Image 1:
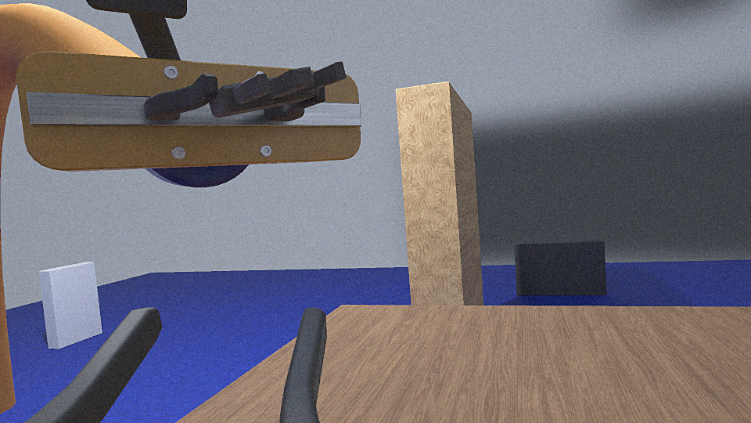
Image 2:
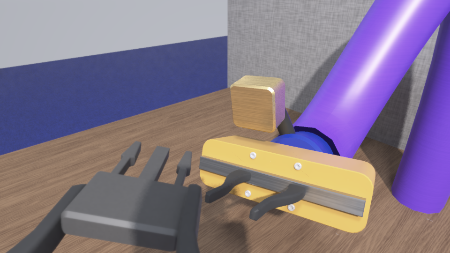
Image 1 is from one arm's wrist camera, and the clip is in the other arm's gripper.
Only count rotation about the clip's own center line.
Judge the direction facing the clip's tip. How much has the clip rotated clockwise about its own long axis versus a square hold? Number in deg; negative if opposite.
-12

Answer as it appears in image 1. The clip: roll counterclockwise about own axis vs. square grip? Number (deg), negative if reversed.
12

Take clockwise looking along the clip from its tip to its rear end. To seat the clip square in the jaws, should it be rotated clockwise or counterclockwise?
Clockwise
